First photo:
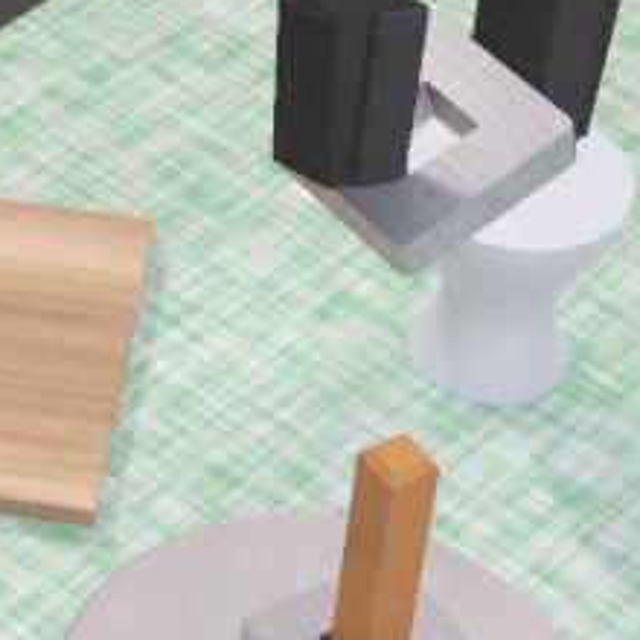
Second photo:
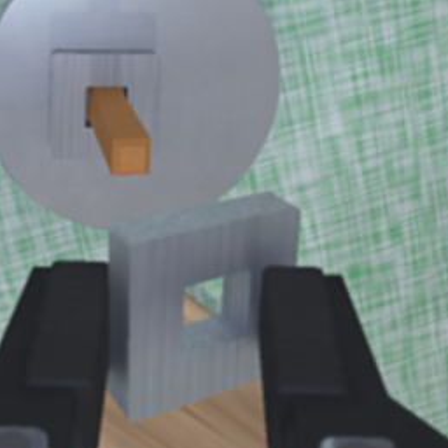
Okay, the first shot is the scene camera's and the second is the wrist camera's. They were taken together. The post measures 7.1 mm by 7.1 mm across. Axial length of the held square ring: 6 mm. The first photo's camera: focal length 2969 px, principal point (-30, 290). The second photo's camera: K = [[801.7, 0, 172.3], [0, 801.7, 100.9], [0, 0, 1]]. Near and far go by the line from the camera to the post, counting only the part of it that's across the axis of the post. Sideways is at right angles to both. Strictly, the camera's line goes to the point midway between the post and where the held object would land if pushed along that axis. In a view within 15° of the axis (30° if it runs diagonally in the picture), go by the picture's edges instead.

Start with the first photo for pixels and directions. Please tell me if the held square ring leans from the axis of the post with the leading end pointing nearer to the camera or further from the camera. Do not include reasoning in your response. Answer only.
Further
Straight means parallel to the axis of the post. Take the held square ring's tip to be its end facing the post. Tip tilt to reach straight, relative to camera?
11° toward the camera.
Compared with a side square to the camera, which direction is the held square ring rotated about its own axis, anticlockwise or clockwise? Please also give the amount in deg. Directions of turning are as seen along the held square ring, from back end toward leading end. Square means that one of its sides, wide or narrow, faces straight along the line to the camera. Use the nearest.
29° anticlockwise
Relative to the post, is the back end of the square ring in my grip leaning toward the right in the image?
No
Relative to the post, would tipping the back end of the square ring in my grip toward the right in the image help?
Yes
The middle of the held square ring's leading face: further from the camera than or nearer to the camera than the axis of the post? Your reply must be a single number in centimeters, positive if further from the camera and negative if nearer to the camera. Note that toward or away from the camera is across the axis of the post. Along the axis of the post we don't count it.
0.16
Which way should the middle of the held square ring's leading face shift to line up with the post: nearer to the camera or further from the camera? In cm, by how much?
0.16 cm nearer
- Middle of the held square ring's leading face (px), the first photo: (426, 161)
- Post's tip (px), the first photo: (399, 453)
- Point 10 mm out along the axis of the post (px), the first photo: (409, 395)
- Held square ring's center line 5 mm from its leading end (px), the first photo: (420, 132)
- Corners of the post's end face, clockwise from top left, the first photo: (372, 448), (403, 435), (426, 459), (395, 472)
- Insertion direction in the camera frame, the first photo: [-0.01, 0.73, 0.68]
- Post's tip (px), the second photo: (132, 159)
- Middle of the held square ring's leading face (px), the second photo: (191, 290)
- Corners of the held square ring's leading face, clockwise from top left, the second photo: (107, 223), (273, 188), (262, 346), (106, 396)
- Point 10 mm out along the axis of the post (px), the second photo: (142, 178)
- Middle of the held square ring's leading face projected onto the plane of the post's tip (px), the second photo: (134, 173)
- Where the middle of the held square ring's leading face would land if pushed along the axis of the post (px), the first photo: (383, 441)
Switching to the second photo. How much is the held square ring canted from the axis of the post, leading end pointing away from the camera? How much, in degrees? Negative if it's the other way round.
-9
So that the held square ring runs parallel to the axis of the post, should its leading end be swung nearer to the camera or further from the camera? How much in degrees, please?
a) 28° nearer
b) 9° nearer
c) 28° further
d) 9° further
d
